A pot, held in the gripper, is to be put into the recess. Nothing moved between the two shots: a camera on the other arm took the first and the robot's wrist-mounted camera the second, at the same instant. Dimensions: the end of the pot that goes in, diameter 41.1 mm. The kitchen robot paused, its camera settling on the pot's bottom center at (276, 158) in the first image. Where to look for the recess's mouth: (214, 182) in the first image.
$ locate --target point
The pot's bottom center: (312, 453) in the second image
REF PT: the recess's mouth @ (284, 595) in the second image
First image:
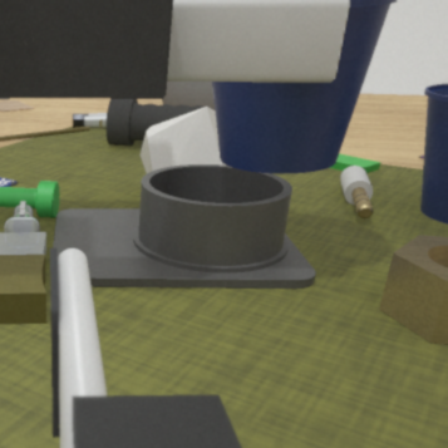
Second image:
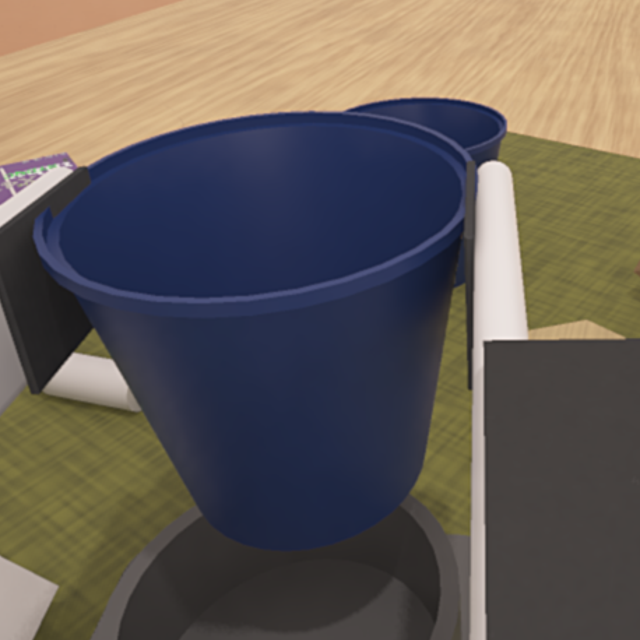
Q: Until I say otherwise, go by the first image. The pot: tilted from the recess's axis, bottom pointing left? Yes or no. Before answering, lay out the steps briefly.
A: Bottom at (276, 158)
20 mm back along its center line: (282, 103)
If it were straight, that would be at (285, 103)
The difference has a component of 2.3 px left
At about 2.94 px/mm, that's 2.3 / 2.94 = 0.8 mm
Its tail end leans asin(0.8 / 20) = 2° that way, so its bottom points right
Answer: no
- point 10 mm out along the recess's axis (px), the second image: (276, 551)
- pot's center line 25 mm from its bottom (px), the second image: (294, 342)
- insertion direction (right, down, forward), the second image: [0.01, 0.90, 0.44]
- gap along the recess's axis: 9.7 mm
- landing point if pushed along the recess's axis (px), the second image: (317, 493)
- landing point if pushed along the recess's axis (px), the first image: (272, 183)
